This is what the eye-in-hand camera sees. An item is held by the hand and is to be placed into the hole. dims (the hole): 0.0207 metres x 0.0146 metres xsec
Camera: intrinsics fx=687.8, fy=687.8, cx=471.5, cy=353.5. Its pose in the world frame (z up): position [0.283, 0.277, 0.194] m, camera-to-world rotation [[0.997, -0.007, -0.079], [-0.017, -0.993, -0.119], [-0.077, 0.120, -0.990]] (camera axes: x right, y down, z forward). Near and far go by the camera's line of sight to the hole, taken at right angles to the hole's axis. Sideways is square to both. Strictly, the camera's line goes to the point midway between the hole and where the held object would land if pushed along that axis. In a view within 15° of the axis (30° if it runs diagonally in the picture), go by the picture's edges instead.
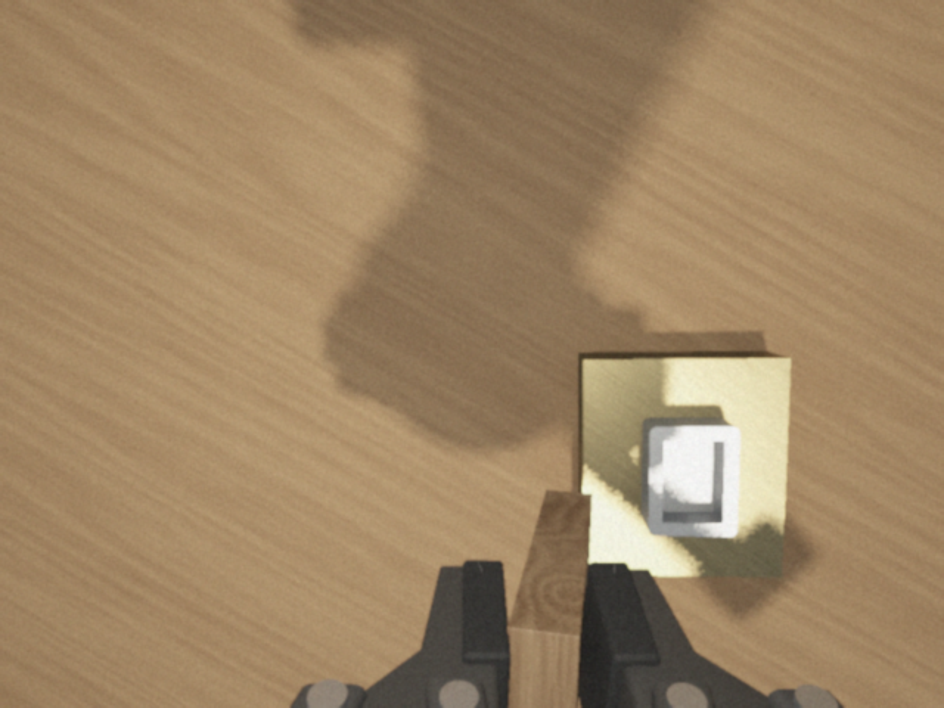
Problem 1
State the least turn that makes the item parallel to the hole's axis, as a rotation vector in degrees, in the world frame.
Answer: [-2, 7, 0]

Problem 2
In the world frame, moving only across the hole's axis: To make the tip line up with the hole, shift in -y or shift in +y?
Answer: +y

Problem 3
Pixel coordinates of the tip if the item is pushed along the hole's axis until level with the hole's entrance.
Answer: (560, 485)

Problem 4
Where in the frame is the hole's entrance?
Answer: (693, 482)

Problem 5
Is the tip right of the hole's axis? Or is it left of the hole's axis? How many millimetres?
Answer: Left, 30 mm

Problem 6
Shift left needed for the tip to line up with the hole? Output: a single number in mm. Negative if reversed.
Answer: -30

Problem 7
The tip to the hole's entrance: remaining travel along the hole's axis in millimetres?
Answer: 28 mm

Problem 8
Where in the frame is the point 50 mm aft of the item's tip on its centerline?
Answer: (543, 674)

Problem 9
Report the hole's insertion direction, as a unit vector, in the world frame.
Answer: [0.00, 0.00, -1.00]

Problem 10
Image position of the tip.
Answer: (567, 527)

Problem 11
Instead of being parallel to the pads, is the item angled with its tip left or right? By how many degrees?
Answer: Right, 12°

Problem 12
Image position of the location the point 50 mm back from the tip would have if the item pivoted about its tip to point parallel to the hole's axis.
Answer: (590, 664)

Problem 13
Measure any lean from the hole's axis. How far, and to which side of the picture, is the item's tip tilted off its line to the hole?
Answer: 7° to the right

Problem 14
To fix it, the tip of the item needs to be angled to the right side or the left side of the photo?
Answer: It needs to be angled to the left side.

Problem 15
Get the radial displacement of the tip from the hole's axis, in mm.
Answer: 32 mm
